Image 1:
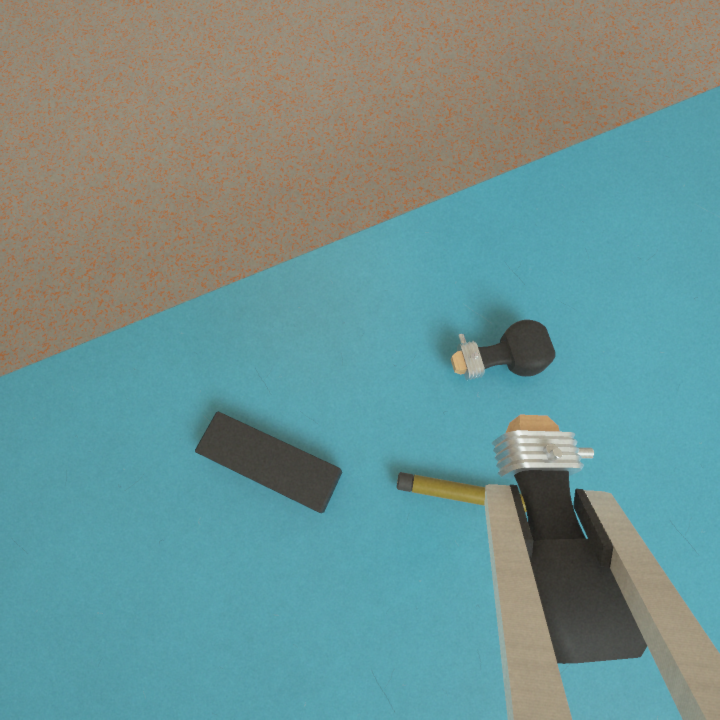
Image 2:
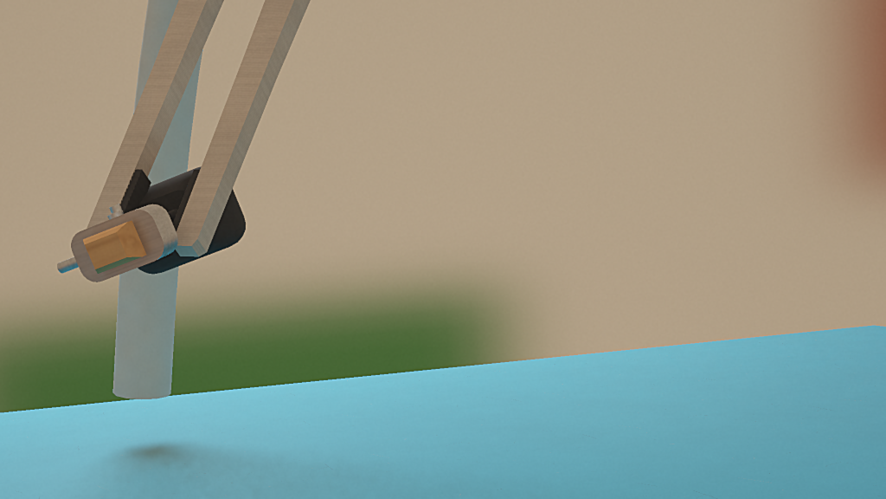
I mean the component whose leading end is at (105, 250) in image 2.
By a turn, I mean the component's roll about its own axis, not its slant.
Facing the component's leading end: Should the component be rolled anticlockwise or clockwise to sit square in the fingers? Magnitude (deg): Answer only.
clockwise, 20 deg
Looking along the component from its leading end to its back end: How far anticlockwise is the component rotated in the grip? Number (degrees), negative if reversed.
+20
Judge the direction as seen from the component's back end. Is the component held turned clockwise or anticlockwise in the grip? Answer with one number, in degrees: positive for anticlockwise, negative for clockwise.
-20
